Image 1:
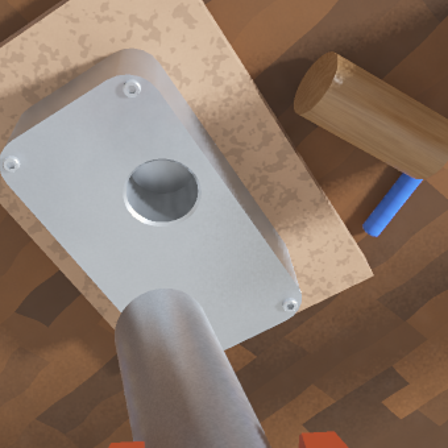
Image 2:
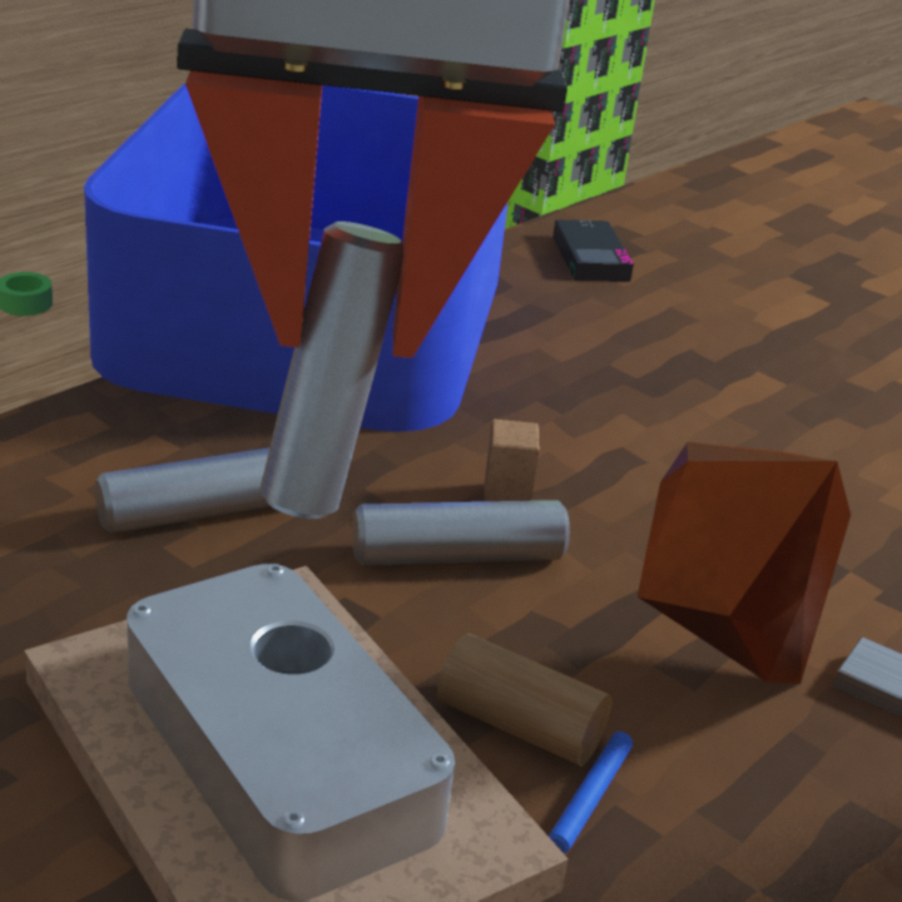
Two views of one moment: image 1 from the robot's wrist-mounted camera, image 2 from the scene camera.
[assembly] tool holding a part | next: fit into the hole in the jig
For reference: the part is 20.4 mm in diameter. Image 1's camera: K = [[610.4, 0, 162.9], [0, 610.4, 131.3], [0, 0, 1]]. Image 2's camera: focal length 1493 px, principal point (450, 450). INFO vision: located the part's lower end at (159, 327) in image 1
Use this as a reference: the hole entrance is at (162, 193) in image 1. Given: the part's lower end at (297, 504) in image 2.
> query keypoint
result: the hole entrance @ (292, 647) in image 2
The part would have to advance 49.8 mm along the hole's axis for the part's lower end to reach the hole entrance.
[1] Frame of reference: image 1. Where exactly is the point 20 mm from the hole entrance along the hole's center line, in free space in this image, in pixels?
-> (161, 233)
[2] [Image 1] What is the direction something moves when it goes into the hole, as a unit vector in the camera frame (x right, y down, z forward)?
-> [0.00, -0.43, 0.90]
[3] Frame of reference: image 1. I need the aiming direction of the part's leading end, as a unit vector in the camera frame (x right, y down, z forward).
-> [-0.17, -0.20, 0.97]
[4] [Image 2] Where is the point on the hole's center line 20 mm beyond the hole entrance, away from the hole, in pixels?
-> (295, 588)
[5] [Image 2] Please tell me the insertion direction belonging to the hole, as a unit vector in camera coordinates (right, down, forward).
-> [-0.10, 0.84, 0.53]
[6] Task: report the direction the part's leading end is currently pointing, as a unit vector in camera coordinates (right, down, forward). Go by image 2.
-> [-0.27, 0.92, 0.30]
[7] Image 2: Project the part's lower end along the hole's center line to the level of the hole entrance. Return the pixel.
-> (289, 656)
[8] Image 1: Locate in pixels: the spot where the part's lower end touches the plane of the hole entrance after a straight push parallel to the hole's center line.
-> (160, 205)
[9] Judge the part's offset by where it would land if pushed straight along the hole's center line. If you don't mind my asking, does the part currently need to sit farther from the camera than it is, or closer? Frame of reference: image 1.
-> closer
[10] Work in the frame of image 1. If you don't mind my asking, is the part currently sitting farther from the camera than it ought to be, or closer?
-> farther
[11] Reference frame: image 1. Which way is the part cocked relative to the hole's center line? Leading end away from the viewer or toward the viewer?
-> Away
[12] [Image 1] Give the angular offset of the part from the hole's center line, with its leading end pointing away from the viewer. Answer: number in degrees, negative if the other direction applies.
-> 14
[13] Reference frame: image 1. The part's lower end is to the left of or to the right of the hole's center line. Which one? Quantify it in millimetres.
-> 0 mm
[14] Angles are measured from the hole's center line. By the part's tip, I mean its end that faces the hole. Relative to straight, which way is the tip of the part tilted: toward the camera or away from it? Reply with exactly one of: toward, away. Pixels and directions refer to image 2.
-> toward
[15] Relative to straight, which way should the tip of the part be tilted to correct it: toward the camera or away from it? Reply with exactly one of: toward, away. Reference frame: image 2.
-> away
